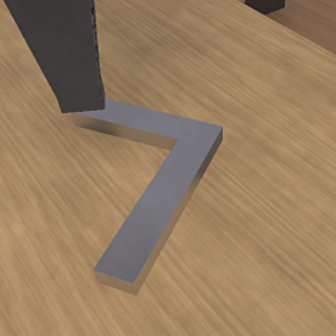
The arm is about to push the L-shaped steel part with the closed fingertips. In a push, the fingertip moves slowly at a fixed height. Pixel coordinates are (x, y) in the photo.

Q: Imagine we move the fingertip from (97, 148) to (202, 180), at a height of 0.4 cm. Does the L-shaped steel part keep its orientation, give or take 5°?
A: Yes

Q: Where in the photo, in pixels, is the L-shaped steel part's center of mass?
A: (152, 164)
